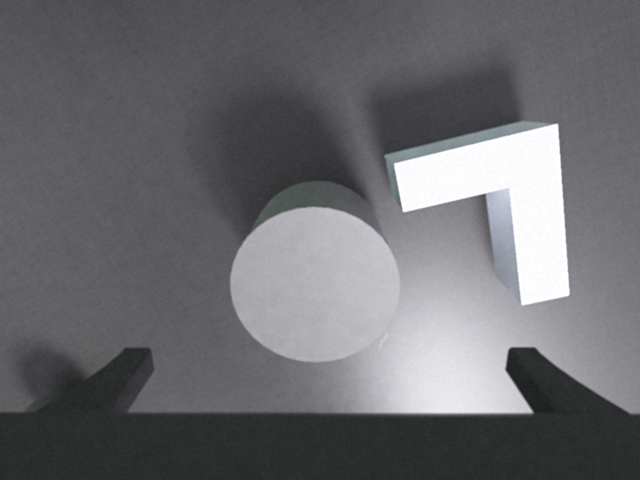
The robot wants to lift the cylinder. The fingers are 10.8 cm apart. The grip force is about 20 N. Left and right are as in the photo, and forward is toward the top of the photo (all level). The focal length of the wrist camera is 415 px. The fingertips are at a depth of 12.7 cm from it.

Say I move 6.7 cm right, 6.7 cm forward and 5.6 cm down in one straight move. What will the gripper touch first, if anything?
Nothing

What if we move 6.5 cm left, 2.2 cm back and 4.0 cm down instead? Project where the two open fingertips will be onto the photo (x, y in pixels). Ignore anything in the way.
(43, 346) and (300, 346)

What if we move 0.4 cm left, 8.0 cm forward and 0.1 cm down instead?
(101, 83) and (534, 78)

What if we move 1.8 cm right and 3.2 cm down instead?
(232, 310) and (519, 310)
